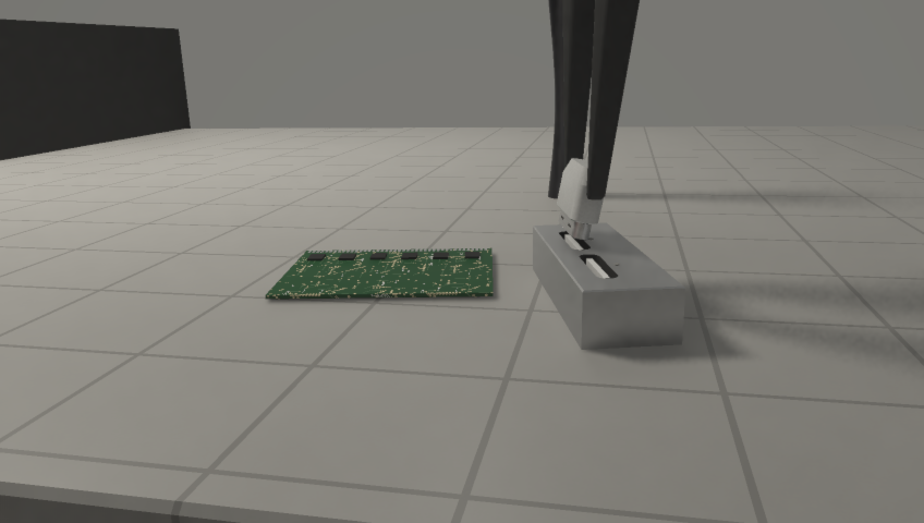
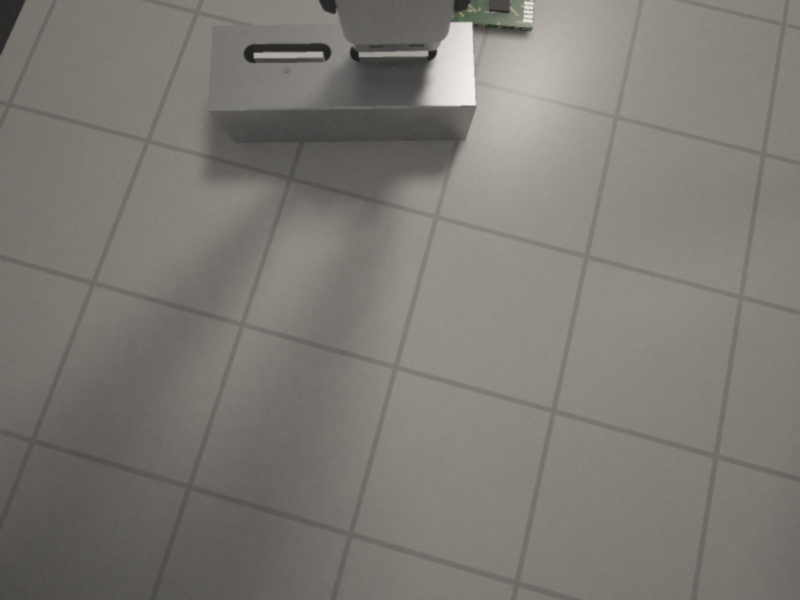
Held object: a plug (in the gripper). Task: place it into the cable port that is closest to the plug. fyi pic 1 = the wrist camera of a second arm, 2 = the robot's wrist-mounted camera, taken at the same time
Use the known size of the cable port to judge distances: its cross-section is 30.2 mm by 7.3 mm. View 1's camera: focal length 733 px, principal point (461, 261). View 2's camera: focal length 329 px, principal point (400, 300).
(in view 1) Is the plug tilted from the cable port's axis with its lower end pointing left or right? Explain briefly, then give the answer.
Lower end at (572, 230)
20 mm back along its center line: (583, 179)
If it were straight, that would be at (573, 178)
The difference has a component of 10.0 px right
At about 2.67 px/mm, that's 10.0 / 2.67 = 3.7 mm
Its rear end leans asin(3.7 / 20) = 11° that way, so its lower end points left
So: left
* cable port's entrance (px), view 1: (574, 240)
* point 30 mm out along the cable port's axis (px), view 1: (575, 162)
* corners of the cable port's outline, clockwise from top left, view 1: (557, 231), (574, 230), (592, 249), (573, 250)
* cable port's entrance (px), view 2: (393, 51)
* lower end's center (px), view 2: (396, 41)
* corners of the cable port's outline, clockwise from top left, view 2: (350, 42), (436, 41), (437, 61), (350, 62)
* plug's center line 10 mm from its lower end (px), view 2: (395, 18)
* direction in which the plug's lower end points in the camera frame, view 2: [0.01, -0.08, 1.00]
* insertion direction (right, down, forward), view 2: [0.00, 0.11, 0.99]
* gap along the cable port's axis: 3.7 mm
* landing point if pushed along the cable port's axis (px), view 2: (396, 50)
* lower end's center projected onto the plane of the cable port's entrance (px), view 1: (572, 239)
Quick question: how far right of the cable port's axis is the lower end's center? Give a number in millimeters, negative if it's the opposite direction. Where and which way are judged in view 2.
1.0
